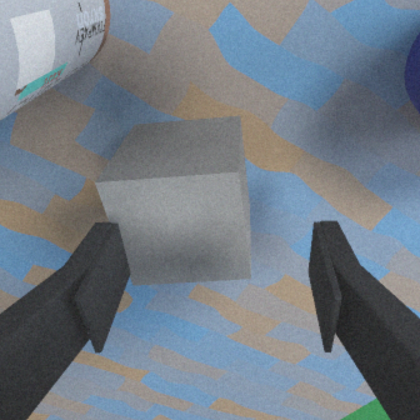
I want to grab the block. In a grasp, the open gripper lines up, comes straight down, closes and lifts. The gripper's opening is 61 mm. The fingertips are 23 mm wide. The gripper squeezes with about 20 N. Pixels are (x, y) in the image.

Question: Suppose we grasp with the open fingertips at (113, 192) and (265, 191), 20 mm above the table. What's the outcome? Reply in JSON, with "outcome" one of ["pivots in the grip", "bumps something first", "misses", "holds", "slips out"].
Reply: {"outcome": "holds"}
